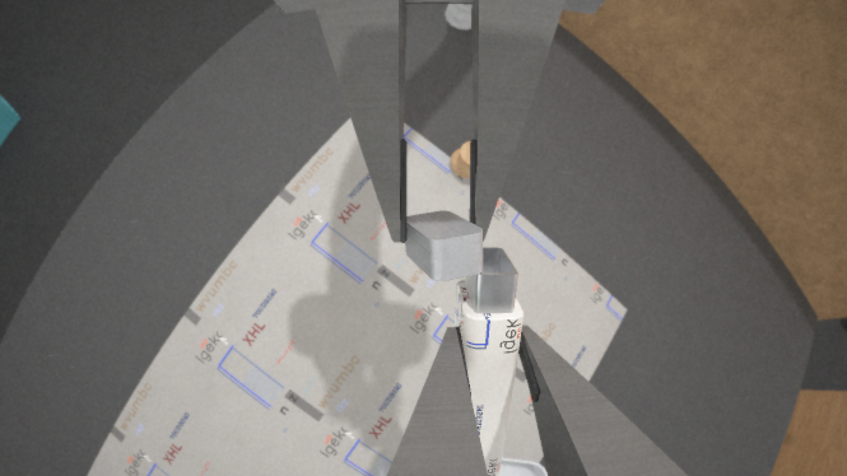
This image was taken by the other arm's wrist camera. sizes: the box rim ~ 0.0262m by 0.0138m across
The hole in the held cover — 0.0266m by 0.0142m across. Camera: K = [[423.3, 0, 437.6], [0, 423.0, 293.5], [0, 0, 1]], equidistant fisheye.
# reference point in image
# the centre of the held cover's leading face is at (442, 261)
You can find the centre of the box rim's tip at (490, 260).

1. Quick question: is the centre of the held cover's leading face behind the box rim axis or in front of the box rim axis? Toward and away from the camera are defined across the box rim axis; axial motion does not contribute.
in front
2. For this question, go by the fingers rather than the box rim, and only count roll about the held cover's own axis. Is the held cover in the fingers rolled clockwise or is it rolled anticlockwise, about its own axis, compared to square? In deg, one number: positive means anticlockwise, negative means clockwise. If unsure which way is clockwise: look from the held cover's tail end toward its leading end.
23
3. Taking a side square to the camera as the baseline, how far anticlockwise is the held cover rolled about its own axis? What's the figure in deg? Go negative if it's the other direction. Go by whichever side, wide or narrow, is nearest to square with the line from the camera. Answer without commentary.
22
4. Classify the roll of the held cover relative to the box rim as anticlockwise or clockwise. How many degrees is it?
anticlockwise, 18°
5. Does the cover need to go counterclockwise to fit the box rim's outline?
No
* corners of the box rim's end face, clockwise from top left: (465, 247), (502, 247), (519, 274), (477, 275)
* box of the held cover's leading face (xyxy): [406, 245, 482, 281]
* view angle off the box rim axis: 70°
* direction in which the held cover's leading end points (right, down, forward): [0.06, 0.90, 0.44]
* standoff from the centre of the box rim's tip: 1 mm
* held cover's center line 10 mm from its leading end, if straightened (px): (443, 232)
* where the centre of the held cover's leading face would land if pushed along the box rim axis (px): (442, 265)
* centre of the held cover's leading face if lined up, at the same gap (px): (491, 256)
